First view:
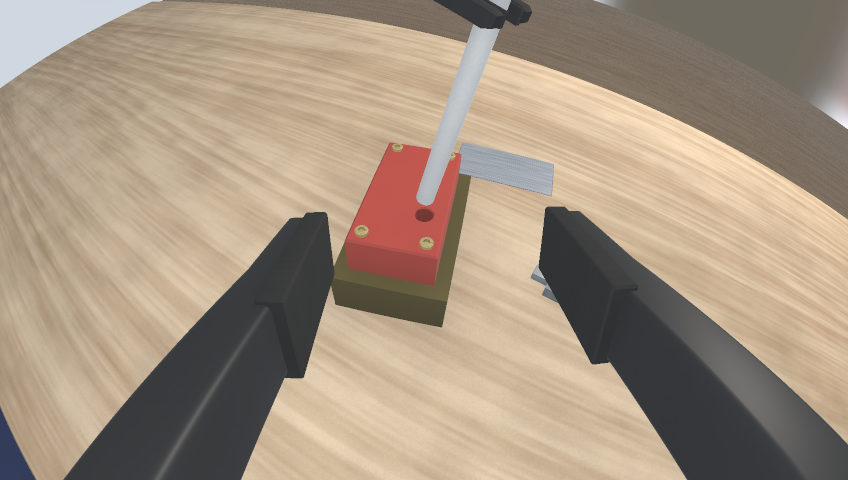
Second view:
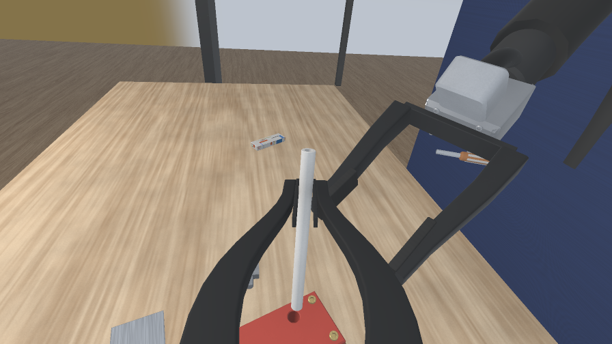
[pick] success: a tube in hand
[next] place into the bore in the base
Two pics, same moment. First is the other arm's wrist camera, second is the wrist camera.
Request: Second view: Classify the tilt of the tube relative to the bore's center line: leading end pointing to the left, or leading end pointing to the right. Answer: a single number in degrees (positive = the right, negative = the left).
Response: 1

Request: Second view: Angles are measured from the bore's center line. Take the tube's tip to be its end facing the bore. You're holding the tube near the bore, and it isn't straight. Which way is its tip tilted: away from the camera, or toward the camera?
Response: toward

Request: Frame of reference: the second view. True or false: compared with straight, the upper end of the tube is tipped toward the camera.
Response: False

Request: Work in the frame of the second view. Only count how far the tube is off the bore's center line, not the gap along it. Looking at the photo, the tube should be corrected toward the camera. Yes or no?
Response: Yes

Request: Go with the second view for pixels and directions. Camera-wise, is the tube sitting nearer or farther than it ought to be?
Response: farther

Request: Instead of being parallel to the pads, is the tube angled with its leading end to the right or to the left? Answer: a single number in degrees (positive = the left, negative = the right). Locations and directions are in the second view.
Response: 3
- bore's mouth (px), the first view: [423, 214]
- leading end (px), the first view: [425, 198]
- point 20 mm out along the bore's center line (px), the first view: [426, 177]
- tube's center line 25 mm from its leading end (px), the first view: [440, 154]
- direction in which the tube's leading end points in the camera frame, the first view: [-0.22, 0.54, 0.81]
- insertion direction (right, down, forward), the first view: [-0.05, 0.66, 0.75]
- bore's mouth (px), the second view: [293, 316]
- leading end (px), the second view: [296, 306]
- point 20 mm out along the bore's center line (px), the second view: [295, 298]
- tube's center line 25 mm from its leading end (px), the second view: [299, 274]
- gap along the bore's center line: 10.5 mm
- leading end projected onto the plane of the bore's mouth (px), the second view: [295, 315]
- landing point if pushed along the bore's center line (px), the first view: [423, 216]
